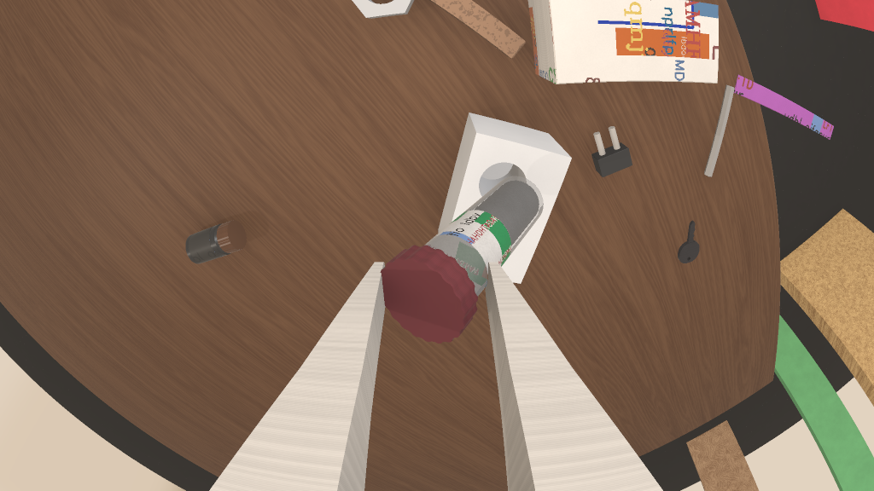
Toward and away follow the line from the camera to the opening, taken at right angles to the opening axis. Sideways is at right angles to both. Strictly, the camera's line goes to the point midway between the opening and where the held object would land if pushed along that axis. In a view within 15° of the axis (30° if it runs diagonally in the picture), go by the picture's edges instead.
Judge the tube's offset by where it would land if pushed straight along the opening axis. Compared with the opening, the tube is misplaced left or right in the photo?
Right

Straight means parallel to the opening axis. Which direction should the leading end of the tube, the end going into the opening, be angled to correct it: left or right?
left

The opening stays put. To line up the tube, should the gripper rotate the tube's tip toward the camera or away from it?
Rotate the tip 15° toward the camera.

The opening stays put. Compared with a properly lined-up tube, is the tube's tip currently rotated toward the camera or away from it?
The tip is rotated 15° away from the camera.
